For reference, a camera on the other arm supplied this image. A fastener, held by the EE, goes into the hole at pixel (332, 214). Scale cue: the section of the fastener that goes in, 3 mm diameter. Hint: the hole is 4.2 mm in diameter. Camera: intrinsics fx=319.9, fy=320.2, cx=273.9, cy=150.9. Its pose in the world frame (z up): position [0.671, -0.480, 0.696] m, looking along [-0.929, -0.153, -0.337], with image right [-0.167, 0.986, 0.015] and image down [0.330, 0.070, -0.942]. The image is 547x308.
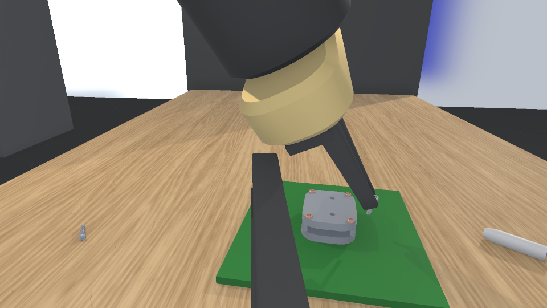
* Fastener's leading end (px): (368, 213)
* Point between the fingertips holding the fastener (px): (370, 201)
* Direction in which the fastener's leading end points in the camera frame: [-0.09, 0.76, 0.65]
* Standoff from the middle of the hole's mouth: 2 mm
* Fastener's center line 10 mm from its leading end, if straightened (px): (369, 201)
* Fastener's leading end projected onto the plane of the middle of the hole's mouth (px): (368, 215)

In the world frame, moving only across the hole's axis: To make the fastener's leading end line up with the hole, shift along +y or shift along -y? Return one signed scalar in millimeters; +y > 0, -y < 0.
-27

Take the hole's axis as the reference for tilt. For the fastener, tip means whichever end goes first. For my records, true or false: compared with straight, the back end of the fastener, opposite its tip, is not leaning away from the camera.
True

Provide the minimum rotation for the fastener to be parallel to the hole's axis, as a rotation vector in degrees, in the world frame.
[8, -20, 0]

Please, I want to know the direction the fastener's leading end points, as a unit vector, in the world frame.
[-0.34, -0.13, -0.93]

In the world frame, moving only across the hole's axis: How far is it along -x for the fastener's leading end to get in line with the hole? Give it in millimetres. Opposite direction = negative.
-3

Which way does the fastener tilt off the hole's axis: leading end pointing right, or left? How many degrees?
10° left
